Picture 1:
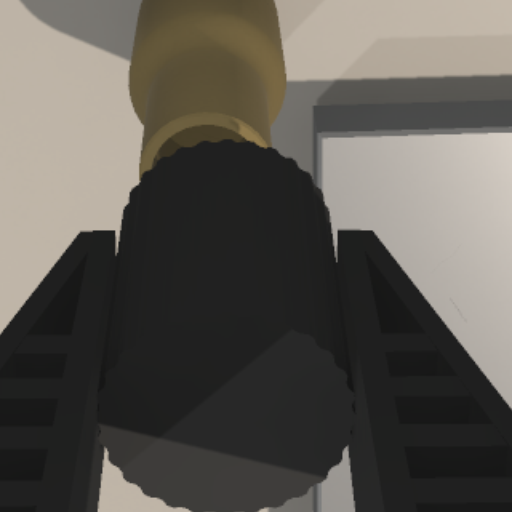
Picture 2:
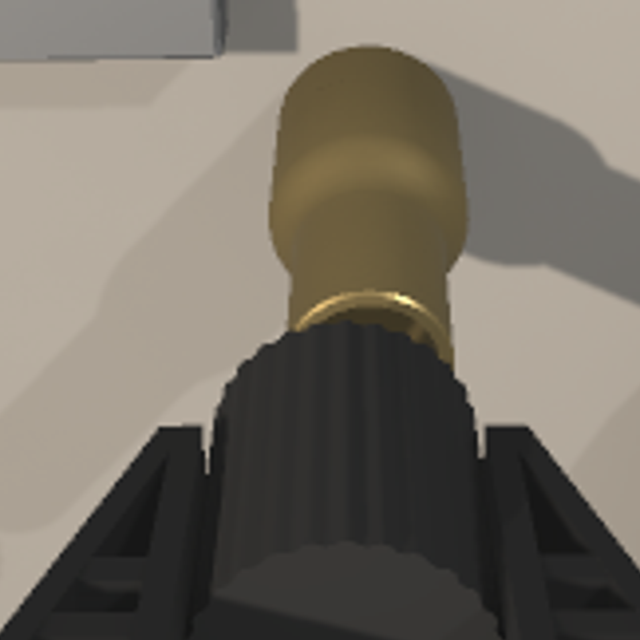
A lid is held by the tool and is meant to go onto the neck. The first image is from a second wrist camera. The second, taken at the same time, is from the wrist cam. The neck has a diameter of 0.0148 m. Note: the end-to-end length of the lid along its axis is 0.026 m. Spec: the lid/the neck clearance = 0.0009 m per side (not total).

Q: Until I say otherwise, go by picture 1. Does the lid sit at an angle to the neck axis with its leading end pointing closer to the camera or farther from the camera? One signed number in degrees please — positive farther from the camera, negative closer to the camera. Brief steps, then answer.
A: Leading end at [226, 229]
20 mm back along its center line: [226, 367]
If it were straight, that would be at [228, 355]
The difference has a component of 12.6 px farther from the camera
At about 9.87 px/mm, that's 12.6 / 9.87 = 1.3 mm
Its rear end leans asin(1.3 / 20) = 4° that way, so its leading end points closer to the camera
Final answer: -4

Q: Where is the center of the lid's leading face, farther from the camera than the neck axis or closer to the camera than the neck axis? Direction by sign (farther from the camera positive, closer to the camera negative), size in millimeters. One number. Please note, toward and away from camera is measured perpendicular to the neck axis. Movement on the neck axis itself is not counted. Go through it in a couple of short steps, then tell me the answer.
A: Picture 1: leading end at [226, 229], neck at [206, 175]
Picture 2: leading end at [344, 434], neck at [369, 364]
Let g be the gap along the axis, d the offset away from picture 1's camera, and s the offset to the right in picture 1
s ≈ 2.0 mm
In picture 1 it looks 5.4 mm out along the axis: 0.48 g + 0.88 d - 0.01 s = 5.4
In picture 2 it looks 5.5 mm out along the axis: 0.59 g - 0.8 d - 0.01 s = 5.5
Solving: g = 10.2 mm, d = 0.6 mm
Final answer: 0.6

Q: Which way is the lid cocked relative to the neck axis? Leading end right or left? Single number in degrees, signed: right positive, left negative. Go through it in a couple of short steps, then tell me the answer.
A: Leading end at [226, 229]
20 mm back along its center line: [226, 367]
If it were straight, that would be at [228, 355]
The difference has a component of 2.8 px left
At about 11.77 px/mm, that's 2.8 / 11.77 = 0.2 mm
Its rear end leans asin(0.2 / 20) = 1° that way, so its leading end points right
Final answer: 1

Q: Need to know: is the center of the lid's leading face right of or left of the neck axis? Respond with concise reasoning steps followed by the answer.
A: Leading end at [226, 229], neck at [206, 175]
Gap along the axis ≈ 10.1 mm
Pushed straight on, it lands at [225, 180]
Its miss has a component of 18.5 px right
Scale that way ≈ 9.2 px/mm
Offset = 18.5 / 9.2 = 2.0 mm
Final answer: Right
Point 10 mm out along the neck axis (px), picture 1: [206, 223]
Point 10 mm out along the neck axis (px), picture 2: [369, 439]
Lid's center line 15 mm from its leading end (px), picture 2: [344, 560]
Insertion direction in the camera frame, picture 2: [0.00, -0.44, 0.90]
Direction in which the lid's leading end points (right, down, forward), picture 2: [-0.02, -0.38, 0.92]
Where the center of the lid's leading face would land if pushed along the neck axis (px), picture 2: [346, 358]

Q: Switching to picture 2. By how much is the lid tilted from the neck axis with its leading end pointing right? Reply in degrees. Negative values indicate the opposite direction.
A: -1

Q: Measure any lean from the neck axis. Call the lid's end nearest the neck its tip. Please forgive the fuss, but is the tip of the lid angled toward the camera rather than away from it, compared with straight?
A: No

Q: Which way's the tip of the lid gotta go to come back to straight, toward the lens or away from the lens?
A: Toward
